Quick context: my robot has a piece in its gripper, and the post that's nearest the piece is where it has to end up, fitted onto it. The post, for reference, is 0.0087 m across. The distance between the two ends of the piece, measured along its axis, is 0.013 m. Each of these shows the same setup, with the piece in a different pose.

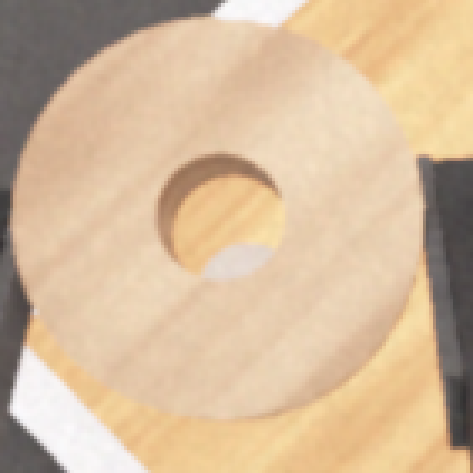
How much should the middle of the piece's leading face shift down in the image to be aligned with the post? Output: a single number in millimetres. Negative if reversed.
4.1
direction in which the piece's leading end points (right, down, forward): [-0.12, 0.08, 0.99]

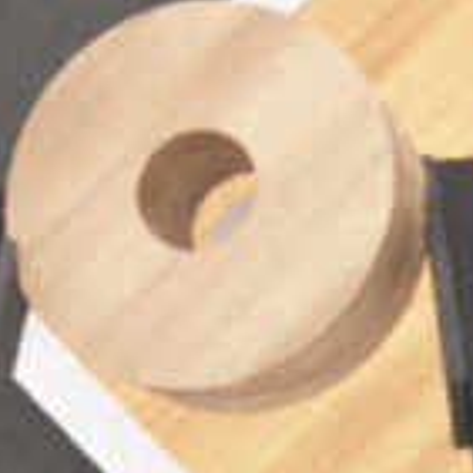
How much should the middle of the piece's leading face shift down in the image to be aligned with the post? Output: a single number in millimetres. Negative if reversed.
0.0
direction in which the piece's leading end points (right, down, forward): [0.15, 0.21, 0.97]

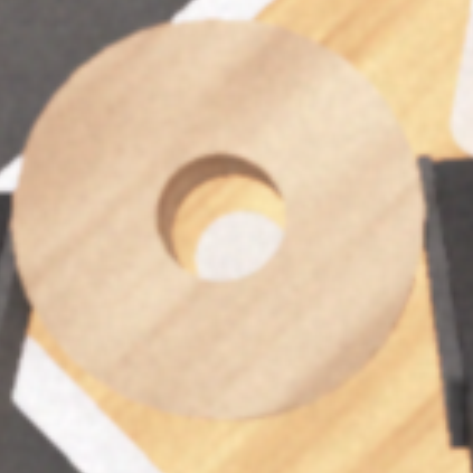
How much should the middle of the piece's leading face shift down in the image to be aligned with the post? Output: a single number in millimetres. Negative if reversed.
0.3
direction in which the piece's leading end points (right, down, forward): [-0.12, 0.08, 0.99]

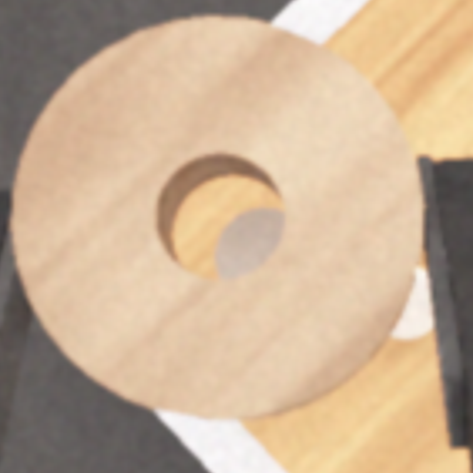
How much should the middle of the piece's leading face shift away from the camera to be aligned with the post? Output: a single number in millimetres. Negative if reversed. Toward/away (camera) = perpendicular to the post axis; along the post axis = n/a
-2.0
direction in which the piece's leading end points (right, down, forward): [-0.12, 0.08, 0.99]

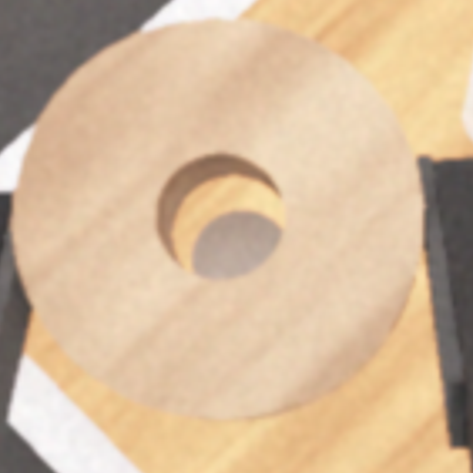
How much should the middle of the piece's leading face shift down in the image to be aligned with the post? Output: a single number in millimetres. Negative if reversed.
1.9
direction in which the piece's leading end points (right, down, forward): [-0.12, 0.08, 0.99]

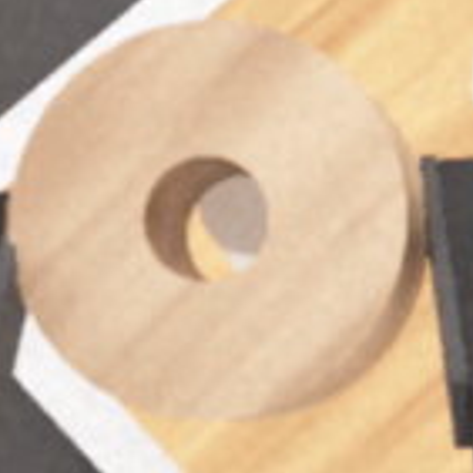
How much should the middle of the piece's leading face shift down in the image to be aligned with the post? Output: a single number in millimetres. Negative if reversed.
-2.9
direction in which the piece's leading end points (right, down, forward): [0.06, 0.06, 1.00]

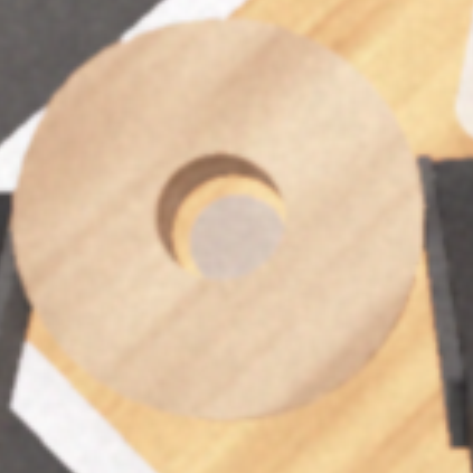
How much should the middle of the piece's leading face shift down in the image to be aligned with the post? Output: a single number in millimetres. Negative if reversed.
0.0
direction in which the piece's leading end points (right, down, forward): [-0.12, 0.08, 0.99]

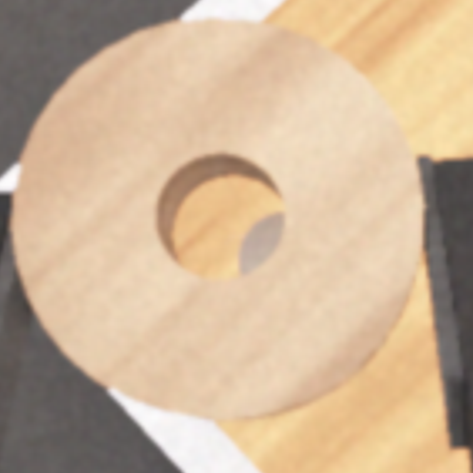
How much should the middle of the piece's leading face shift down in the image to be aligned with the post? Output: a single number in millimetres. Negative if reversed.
2.1
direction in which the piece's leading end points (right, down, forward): [-0.12, 0.08, 0.99]
